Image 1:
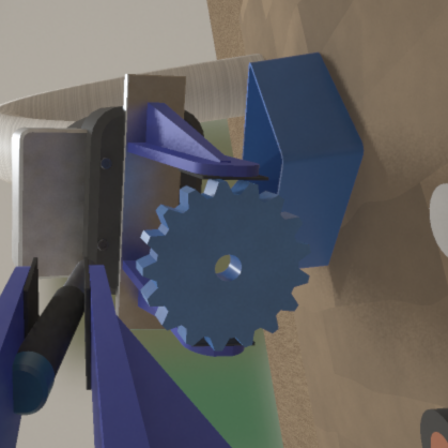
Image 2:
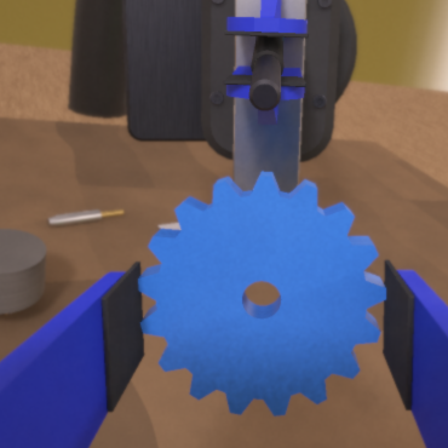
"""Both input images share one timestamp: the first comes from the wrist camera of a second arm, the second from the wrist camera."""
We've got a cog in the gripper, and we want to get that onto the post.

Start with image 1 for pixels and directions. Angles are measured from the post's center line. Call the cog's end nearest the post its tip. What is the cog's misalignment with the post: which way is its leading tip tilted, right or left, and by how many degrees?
Right, 15 degrees

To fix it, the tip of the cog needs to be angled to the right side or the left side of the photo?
It needs to be angled to the left side.

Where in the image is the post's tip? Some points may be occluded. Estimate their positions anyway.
(87, 270)

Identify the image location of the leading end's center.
(228, 268)

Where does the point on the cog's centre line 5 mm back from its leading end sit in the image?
(221, 262)

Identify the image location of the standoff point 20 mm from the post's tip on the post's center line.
(97, 250)

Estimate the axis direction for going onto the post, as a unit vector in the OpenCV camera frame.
[-0.15, 0.15, -0.98]

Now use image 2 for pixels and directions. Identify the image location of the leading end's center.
(262, 288)

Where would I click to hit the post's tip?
(264, 96)

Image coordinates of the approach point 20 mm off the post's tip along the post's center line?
(261, 131)

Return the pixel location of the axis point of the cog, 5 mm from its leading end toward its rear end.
(262, 296)

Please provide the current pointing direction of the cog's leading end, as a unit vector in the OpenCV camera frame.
[0.00, -0.15, 0.99]

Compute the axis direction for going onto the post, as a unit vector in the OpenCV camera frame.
[0.00, -0.41, 0.91]

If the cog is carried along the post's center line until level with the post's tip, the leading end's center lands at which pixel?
(263, 266)

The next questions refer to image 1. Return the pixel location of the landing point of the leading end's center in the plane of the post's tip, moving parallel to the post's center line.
(231, 277)

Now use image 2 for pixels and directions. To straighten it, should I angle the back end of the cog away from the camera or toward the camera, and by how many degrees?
Away from the camera, 15 degrees
